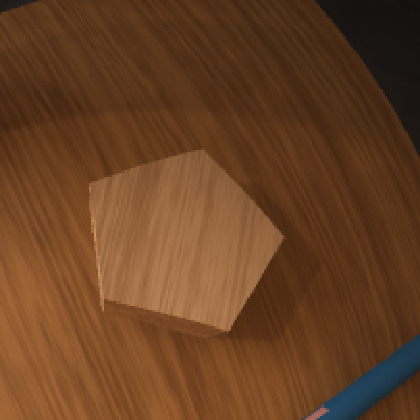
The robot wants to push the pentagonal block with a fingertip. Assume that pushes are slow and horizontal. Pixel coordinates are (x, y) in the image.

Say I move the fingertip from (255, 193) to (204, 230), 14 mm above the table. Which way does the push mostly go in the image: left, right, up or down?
left

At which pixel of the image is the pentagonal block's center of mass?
(176, 247)

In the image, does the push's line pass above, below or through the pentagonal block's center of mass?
Through it

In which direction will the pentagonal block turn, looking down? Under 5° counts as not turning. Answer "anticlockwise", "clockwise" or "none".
none
